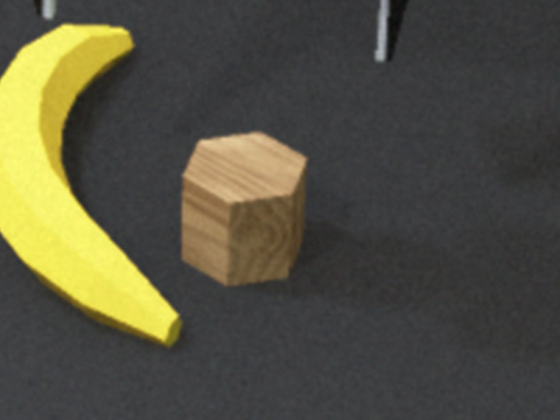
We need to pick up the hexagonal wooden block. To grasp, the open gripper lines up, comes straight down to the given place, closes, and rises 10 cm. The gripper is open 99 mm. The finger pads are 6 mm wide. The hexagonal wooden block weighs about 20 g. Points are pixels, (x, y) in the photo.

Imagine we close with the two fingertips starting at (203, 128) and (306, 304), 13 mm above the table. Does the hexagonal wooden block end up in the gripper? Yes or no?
Yes
